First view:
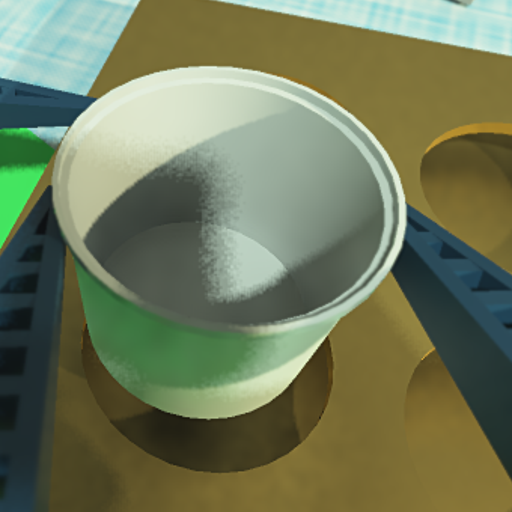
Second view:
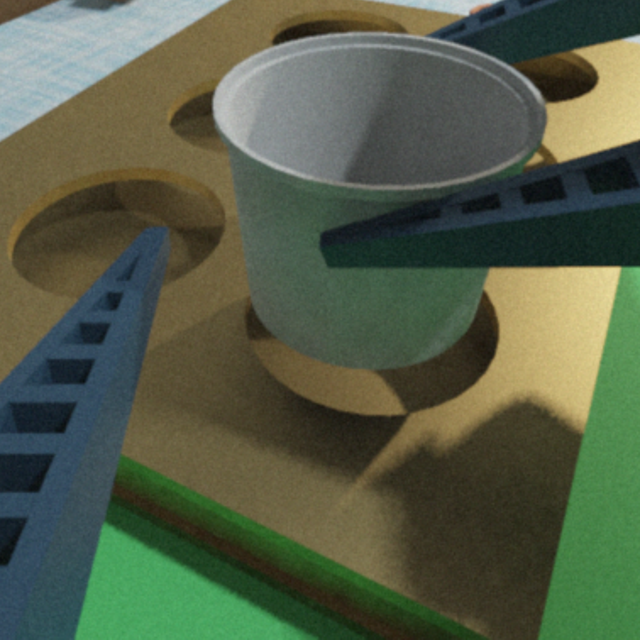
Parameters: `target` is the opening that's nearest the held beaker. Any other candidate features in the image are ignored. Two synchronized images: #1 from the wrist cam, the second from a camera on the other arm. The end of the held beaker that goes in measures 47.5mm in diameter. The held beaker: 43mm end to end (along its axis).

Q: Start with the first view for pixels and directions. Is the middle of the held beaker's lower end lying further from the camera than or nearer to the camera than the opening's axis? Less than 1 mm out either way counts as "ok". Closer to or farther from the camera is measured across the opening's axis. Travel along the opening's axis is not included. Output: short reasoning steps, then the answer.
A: The first view: leading end at (196, 309), opening at (205, 343)
The second view: leading end at (361, 282), opening at (370, 312)
Let g be the gap along the axis, d the offset away from the first view's camera, and s the offset to the right in the first view
s ≈ -3.4 mm
In the first view it looks 6.4 mm out along the axis: 0.47 g + 0.88 d + 0.02 s = 6.4
In the second view it looks 5.9 mm out along the axis: 0.72 g + 0.19 d + 0.67 s = 5.9
Solving: g = 11.0 mm, d = 1.5 mm
=> Further

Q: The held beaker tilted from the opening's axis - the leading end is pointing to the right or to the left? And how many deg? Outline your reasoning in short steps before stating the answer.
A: Leading end at (196, 309)
30 mm back along its center line: (214, 225)
If it were straight, that would be at (214, 225)
The difference has a component of 0.5 px to the left
At about 5.71 px/mm, that's 0.5 / 5.71 = 0.1 mm
Its top leans asin(0.1 / 30) = 0° that way
=> 0°
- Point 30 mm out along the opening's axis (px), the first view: (223, 270)
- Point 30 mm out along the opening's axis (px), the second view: (379, 202)
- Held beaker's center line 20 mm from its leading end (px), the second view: (367, 205)
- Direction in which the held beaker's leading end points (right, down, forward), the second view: [0.02, 0.78, 0.62]
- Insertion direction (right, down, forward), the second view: [0.02, 0.78, 0.62]
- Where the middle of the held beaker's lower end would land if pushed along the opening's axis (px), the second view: (358, 320)
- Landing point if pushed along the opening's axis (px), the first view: (191, 333)
